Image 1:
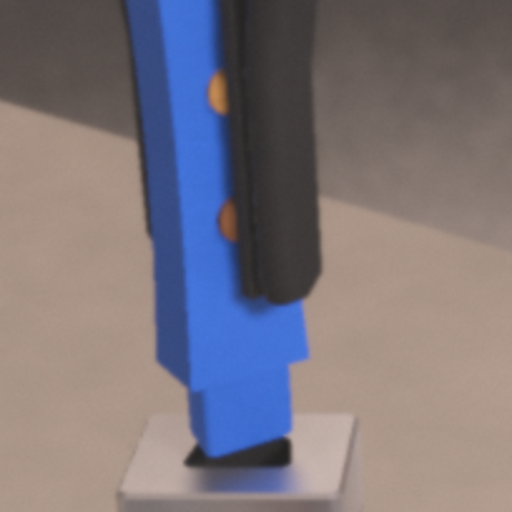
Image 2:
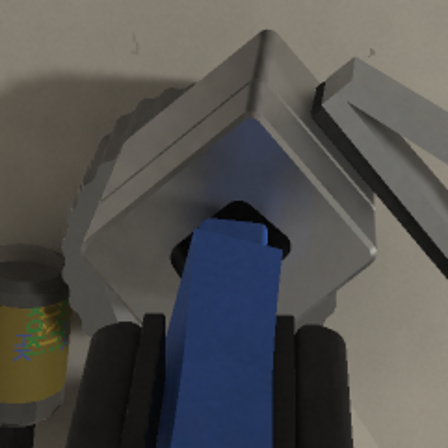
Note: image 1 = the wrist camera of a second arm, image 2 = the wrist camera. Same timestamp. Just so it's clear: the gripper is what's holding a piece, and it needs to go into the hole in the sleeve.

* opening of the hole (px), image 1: [241, 451]
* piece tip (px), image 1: [238, 433]
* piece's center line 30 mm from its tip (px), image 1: [210, 79]
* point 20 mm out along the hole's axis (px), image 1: [222, 220]
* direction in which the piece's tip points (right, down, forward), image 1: [-0.01, 0.87, 0.49]
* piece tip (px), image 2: [224, 263]
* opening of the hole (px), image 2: [227, 254]
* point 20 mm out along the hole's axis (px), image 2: [202, 381]
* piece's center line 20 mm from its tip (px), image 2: [212, 404]
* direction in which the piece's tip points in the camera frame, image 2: [0.01, -0.16, 0.99]
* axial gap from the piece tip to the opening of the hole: 1.6 mm
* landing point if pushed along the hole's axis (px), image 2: [226, 254]
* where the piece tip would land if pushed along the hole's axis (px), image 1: [240, 451]
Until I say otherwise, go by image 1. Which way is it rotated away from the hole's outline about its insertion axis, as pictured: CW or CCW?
CCW
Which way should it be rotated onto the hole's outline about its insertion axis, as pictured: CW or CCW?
CW
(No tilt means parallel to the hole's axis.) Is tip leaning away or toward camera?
away
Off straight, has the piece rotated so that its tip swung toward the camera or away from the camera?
Away from the camera
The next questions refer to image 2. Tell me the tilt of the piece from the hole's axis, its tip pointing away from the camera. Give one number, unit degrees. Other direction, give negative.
-1
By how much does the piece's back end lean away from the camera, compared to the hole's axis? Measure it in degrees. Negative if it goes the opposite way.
1
